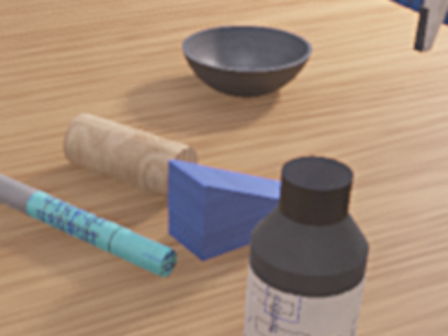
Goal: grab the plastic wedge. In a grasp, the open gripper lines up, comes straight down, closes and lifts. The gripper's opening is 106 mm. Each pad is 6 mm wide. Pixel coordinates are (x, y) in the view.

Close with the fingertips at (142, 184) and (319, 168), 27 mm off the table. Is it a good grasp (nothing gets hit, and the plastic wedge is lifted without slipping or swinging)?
No
